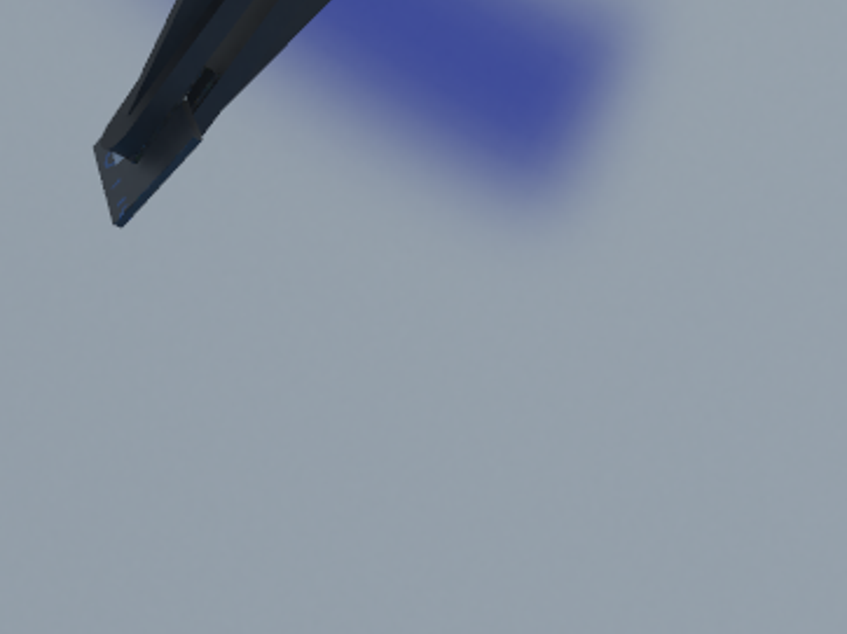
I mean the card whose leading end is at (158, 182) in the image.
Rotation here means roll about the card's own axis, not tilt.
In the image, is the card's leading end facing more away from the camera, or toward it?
Toward
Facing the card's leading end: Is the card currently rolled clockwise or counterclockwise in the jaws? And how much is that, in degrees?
0°
